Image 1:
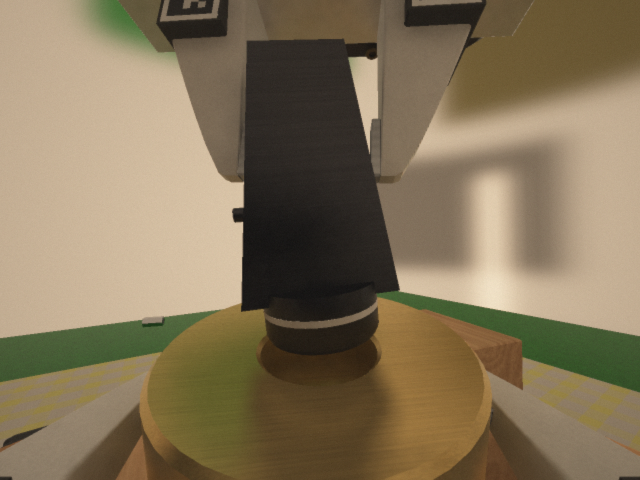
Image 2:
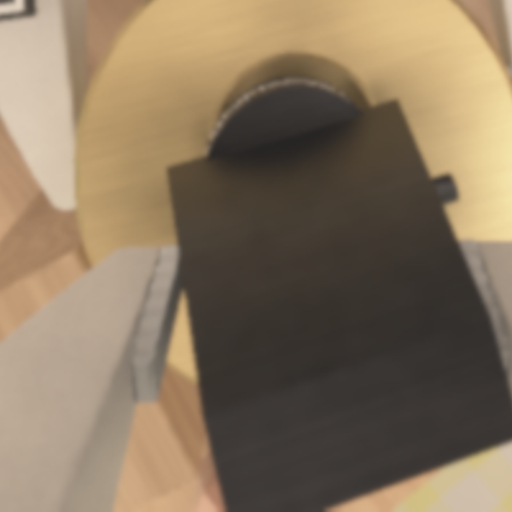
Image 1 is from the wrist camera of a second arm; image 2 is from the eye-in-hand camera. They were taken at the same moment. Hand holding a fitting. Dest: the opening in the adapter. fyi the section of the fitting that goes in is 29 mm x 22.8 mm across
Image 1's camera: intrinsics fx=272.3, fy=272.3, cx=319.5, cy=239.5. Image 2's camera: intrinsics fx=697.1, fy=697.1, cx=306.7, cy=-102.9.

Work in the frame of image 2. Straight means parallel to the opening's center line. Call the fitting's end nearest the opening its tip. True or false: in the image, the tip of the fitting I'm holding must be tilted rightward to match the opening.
True
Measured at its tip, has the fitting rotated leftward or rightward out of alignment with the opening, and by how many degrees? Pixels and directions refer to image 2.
Leftward, 5°
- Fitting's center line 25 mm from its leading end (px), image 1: (313, 233)
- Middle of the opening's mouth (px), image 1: (319, 345)
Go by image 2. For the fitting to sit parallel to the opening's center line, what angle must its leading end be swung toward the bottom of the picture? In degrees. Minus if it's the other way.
2
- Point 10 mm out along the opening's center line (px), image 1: (318, 307)
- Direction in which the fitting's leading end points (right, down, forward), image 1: [0.10, 0.99, 0.09]
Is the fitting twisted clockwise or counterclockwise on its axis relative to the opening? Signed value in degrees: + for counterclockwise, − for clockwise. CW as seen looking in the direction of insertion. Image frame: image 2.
1
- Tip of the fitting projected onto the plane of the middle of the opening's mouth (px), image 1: (323, 340)
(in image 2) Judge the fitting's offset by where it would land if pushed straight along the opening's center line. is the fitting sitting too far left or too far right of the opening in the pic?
too far left
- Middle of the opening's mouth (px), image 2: (296, 144)
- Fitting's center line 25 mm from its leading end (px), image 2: (306, 214)
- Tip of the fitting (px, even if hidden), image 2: (291, 162)
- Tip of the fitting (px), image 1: (322, 327)
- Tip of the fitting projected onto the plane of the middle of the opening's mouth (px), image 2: (292, 157)
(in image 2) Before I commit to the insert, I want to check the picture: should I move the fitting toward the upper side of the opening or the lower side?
Move it toward the upper side in the picture.
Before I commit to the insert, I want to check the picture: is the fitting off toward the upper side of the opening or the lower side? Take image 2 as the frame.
It's off toward the lower side in the picture.
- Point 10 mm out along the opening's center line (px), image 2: (296, 158)
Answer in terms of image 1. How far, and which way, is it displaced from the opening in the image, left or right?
1.1 mm right
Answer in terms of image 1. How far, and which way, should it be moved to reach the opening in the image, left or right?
1.1 mm left
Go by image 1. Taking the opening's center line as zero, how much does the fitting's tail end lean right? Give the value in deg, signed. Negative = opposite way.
-5
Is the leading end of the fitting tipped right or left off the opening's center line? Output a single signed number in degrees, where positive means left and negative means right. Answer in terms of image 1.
-5
